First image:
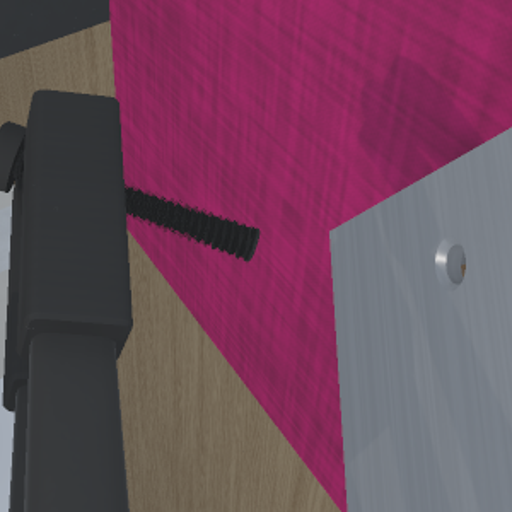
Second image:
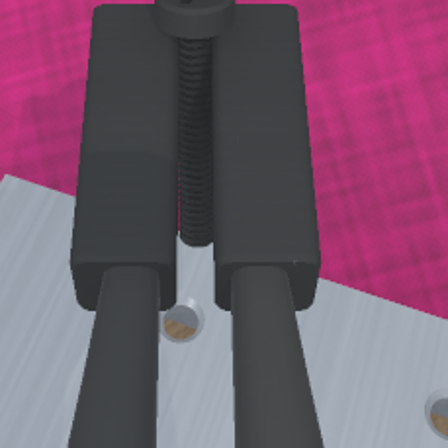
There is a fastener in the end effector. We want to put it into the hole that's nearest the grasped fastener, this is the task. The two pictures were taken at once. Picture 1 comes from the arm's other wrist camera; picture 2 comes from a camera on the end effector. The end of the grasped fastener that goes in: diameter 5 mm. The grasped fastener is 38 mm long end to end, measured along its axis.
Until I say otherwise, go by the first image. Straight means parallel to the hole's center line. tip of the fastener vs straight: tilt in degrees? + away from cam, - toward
-11°
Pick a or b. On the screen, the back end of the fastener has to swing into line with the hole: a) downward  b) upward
a
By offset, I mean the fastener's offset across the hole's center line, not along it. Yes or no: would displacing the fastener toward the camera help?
No
